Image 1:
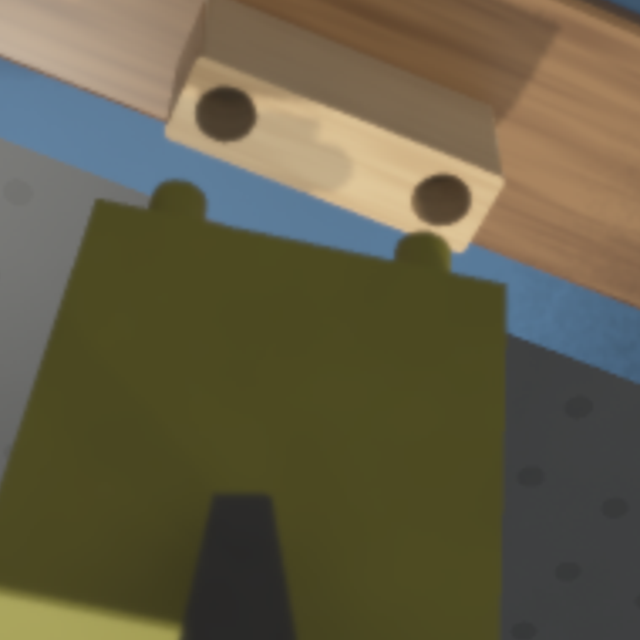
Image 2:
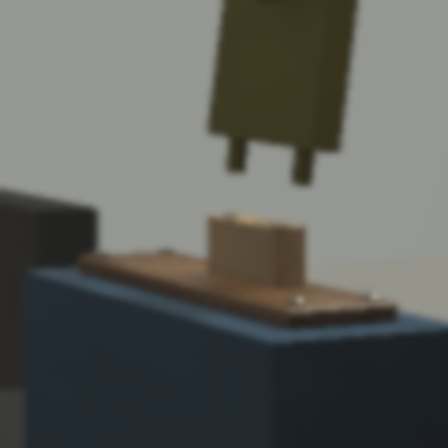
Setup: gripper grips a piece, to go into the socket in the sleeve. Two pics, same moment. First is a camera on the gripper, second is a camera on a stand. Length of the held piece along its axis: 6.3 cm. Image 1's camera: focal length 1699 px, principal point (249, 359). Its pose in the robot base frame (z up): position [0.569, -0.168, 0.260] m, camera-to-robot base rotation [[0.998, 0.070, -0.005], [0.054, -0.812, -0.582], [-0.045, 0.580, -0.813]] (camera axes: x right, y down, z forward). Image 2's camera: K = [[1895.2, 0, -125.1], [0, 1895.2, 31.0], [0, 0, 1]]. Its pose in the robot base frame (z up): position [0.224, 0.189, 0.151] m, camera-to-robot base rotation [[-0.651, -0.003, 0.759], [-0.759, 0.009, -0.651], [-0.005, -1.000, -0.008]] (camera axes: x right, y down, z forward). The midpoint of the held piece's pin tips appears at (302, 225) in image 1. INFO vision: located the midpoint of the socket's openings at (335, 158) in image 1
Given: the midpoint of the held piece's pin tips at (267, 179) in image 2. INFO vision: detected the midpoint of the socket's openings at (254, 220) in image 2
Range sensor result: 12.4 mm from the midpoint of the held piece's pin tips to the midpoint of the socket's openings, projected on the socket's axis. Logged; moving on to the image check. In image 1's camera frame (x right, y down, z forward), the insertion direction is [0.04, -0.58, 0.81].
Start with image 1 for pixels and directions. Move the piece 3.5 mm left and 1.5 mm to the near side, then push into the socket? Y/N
No. That move goes the wrong way. Tilt the piece's back end 4.7 degrees right and 5.4 degrees to the near side, pivoting on its tip. Twist it 13.1 degrees clockwise, as seen from its back end. Shift the piece 3.5 mm right and 1.5 mm to the near side. Then guide it straight in.
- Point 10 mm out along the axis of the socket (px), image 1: (334, 202)
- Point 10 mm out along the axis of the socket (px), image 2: (254, 187)
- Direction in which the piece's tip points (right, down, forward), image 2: [-0.12, 0.99, 0.00]
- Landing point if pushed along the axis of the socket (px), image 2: (267, 221)
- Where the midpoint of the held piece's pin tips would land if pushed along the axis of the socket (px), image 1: (304, 168)

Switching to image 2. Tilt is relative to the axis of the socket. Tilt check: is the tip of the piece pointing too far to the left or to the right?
left
